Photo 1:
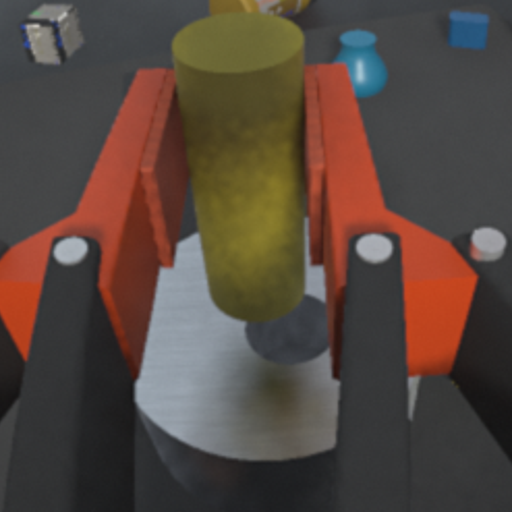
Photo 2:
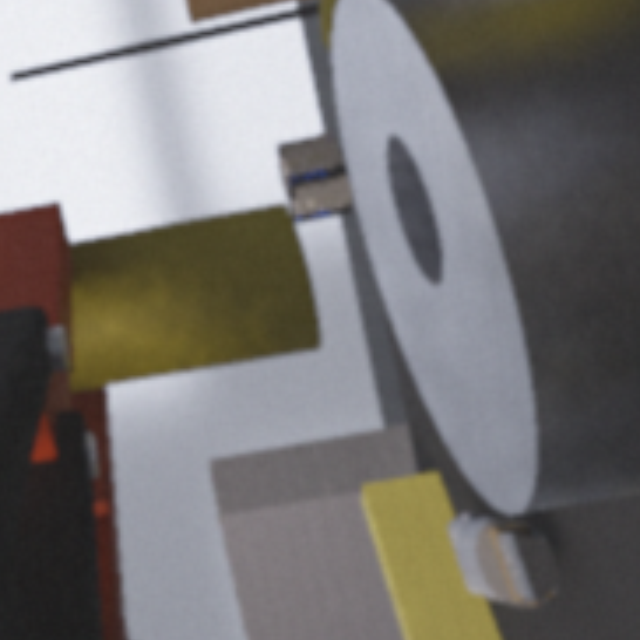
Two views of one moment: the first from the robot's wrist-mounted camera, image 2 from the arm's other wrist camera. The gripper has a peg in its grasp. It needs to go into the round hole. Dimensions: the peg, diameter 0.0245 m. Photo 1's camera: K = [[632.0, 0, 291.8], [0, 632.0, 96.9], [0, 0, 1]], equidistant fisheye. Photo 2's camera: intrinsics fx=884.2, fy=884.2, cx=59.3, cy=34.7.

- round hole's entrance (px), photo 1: (290, 326)
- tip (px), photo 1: (257, 284)
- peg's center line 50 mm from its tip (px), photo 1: (243, 119)
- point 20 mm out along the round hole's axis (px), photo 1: (286, 279)
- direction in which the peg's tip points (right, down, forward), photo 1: [0.02, 0.84, 0.54]
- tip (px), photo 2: (300, 274)
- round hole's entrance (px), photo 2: (412, 209)
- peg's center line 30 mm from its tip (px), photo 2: (125, 305)
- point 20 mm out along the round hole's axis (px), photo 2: (292, 233)
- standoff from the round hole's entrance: 20.1 mm
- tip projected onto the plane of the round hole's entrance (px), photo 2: (420, 250)
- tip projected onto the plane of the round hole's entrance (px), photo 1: (263, 331)

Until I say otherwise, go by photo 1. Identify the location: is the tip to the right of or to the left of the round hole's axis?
left

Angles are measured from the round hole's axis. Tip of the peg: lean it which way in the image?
Right

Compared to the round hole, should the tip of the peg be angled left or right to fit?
Right.

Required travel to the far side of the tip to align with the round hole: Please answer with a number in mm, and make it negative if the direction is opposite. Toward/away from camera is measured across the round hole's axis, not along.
0.6
